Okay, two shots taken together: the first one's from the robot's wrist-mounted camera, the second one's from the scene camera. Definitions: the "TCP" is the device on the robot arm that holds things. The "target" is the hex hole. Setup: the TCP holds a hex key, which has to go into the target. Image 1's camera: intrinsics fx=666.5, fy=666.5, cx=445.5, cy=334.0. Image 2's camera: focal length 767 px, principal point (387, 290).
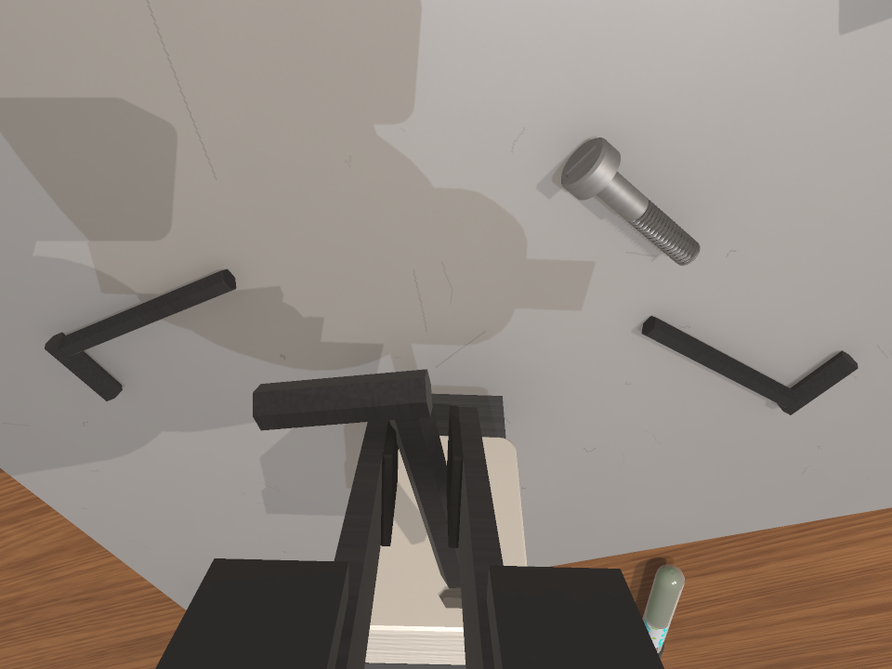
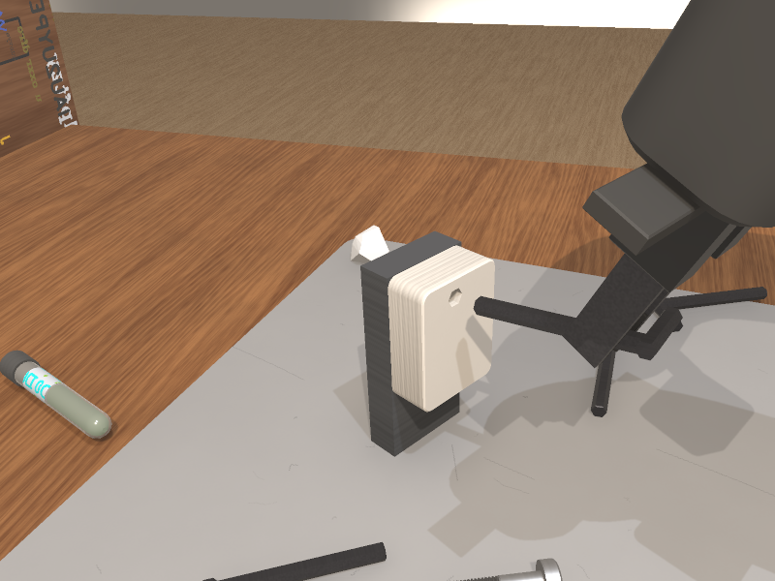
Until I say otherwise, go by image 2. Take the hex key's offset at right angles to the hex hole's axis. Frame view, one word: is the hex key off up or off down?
up

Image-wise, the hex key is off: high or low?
High

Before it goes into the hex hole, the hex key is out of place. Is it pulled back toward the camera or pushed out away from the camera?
Pulled back

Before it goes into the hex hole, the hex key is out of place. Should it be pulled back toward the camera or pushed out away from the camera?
Pushed out

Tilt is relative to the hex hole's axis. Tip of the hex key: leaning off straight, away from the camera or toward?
Toward

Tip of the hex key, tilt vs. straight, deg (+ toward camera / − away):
5°

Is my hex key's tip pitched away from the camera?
No.

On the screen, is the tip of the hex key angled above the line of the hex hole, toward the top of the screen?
No

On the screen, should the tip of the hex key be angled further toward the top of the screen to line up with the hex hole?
Yes
